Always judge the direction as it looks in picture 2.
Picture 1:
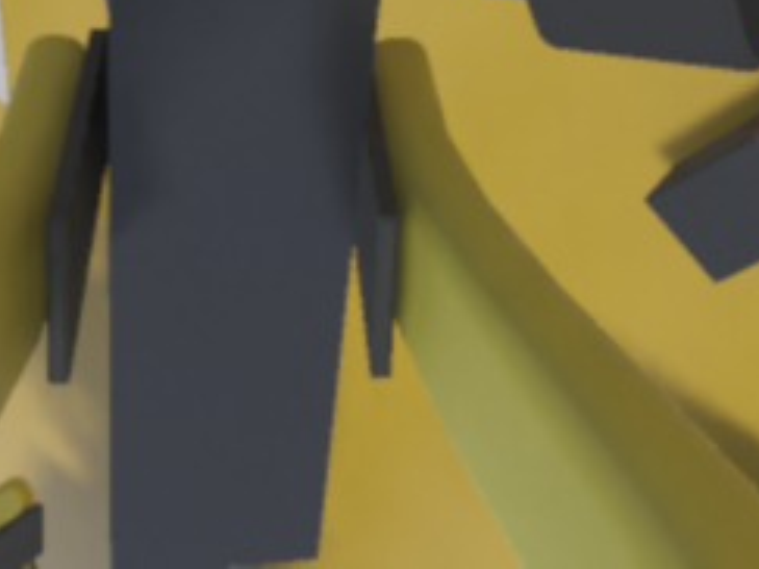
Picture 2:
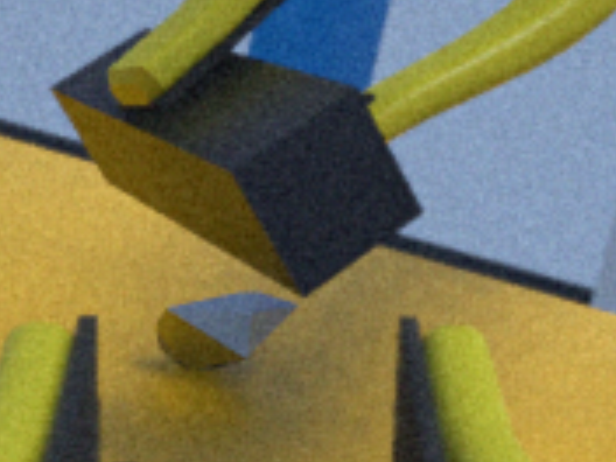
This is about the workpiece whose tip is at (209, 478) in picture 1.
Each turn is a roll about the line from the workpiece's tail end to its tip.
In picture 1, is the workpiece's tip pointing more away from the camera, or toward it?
away
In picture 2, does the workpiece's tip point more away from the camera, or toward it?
toward
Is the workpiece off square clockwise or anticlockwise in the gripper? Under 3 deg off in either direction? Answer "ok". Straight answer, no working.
clockwise
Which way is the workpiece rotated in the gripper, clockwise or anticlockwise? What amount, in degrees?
5 deg clockwise
